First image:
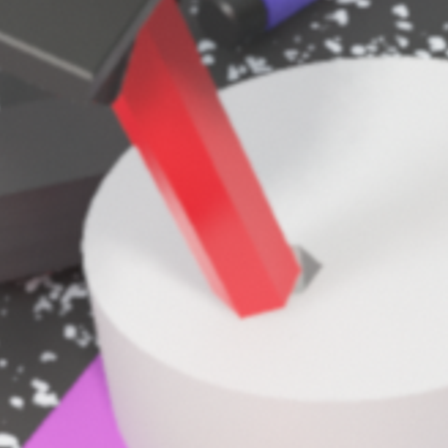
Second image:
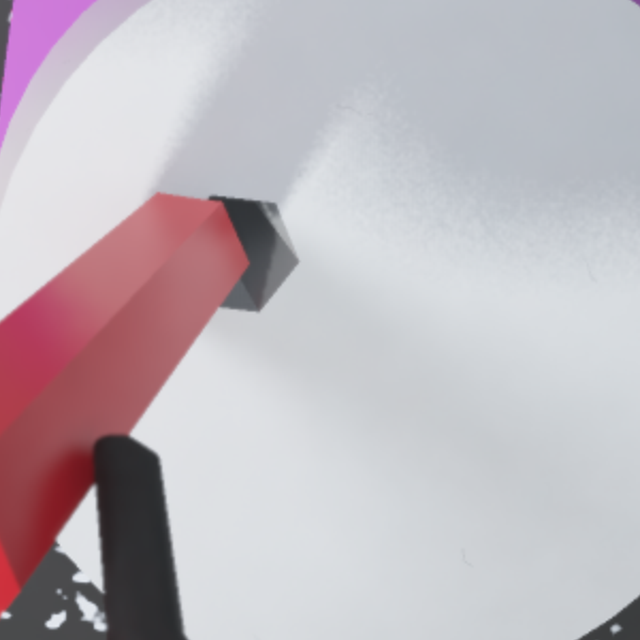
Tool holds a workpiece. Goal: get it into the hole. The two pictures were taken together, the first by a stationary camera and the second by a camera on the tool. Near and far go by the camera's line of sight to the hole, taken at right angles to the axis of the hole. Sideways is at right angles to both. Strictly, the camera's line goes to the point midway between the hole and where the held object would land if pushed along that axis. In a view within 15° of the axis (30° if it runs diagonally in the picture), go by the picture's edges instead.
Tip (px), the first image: (257, 281)
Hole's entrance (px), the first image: (277, 270)
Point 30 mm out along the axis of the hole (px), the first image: (260, 145)
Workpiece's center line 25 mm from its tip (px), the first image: (221, 210)
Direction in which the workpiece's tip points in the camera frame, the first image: [0.26, 0.55, 0.79]
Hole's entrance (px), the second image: (235, 253)
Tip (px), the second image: (184, 252)
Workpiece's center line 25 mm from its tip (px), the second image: (138, 302)
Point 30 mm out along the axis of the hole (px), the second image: (281, 330)
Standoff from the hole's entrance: 3.1 mm
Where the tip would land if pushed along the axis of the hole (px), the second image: (181, 246)
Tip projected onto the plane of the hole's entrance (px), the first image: (259, 294)
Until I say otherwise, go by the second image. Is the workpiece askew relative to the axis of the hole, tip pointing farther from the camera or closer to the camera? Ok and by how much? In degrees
12° farther
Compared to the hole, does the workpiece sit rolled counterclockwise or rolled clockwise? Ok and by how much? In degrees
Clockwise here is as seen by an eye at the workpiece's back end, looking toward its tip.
3° counterclockwise
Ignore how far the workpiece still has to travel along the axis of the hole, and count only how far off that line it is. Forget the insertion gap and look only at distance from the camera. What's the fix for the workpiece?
Move it away from the camera.
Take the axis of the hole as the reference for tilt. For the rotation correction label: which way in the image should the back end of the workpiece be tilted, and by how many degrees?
Right, 16°
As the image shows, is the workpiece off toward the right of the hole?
No
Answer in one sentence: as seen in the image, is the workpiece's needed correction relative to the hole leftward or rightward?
Its needed correction is rightward.
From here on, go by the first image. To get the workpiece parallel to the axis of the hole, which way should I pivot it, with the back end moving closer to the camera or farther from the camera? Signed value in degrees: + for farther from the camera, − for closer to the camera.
+17
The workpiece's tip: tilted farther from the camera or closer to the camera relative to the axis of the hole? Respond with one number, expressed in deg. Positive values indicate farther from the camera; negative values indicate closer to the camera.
+17
